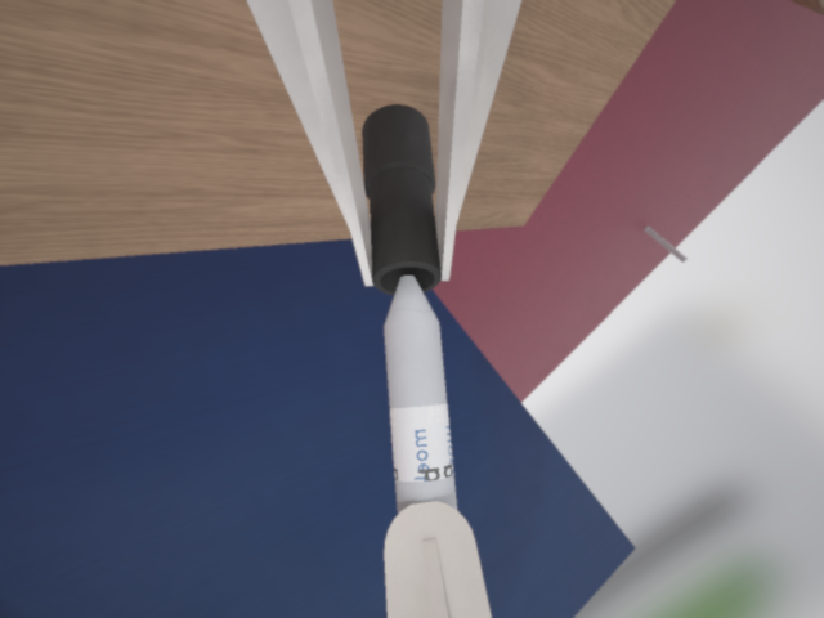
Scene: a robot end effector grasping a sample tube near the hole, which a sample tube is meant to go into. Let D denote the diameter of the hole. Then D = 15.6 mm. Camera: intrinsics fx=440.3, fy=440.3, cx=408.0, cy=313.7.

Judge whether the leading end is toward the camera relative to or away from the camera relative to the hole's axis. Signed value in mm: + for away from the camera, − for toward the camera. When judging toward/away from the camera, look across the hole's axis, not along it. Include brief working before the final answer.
Leading end at (407, 277), hole at (407, 280)
Gap along the axis ≈ 0.6 mm
Pushed straight in, it lands at (407, 275)
Its miss has a component of 5.7 px toward the camera
Scale that way ≈ 1.74 px/mm
Offset = 5.7 / 1.74 = 3.3 mm
Answer: -3.3

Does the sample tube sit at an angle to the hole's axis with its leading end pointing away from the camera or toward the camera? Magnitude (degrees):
Toward, 14°

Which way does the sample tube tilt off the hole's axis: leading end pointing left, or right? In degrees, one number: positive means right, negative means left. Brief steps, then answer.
Leading end at (407, 277)
50 mm back along its center line: (423, 466)
If it were straight, that would be at (422, 468)
The difference has a component of 1.5 px right
At about 4.13 px/mm, that's 1.5 / 4.13 = 0.4 mm
Its rear end leans asin(0.4 / 50) = 0° that way
Answer: 0
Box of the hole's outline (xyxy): [380, 266, 434, 293]
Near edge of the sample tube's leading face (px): (407, 275)
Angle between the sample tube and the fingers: 25°
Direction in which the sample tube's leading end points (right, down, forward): [-0.08, -0.98, 0.18]
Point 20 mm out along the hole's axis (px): (412, 347)
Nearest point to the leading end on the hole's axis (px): (407, 282)
